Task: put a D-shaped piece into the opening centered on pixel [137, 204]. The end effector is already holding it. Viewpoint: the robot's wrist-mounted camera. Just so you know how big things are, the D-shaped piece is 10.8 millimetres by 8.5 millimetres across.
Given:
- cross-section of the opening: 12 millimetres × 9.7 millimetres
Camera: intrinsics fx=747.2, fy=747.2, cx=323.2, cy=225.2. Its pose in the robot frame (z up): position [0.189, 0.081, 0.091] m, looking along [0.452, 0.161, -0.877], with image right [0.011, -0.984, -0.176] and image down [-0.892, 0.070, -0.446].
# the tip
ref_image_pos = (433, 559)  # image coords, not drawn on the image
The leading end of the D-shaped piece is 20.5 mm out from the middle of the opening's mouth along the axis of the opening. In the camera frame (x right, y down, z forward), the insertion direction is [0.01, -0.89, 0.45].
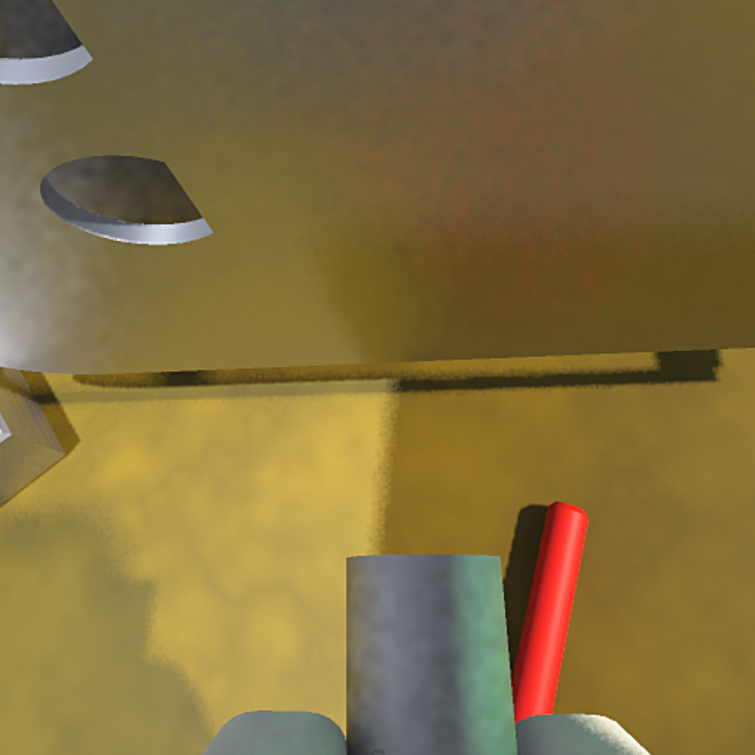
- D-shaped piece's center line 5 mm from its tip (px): (438, 653)
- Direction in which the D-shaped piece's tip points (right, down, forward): [0.01, -0.89, 0.45]
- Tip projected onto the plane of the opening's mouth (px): (418, 255)
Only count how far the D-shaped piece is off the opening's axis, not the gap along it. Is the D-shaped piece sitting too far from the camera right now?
Yes
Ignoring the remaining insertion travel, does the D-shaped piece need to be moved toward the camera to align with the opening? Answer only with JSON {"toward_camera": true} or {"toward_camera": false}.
{"toward_camera": true}
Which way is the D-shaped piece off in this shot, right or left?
It's off to the right.
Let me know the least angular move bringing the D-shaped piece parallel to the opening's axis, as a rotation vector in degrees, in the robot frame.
[0, 0, 0]
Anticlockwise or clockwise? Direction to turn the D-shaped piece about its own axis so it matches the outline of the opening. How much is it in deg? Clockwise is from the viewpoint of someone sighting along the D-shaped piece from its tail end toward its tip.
Anticlockwise, 11°
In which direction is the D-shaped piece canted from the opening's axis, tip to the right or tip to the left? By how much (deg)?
0°
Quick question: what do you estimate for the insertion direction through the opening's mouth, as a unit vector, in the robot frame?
[1.00, 0.00, 0.00]
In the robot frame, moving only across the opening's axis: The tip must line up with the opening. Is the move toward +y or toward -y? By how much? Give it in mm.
+y, 17.5 mm
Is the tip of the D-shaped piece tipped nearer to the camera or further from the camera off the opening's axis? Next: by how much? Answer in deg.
0°
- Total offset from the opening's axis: 20.5 mm
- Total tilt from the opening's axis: 0°
